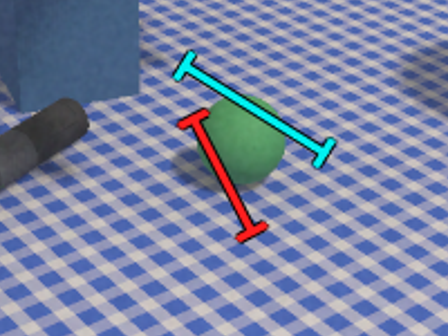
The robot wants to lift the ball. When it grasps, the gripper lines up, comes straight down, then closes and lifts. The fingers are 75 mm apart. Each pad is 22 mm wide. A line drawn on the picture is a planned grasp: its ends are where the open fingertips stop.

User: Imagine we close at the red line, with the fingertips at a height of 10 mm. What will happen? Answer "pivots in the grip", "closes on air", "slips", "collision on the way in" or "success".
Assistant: success
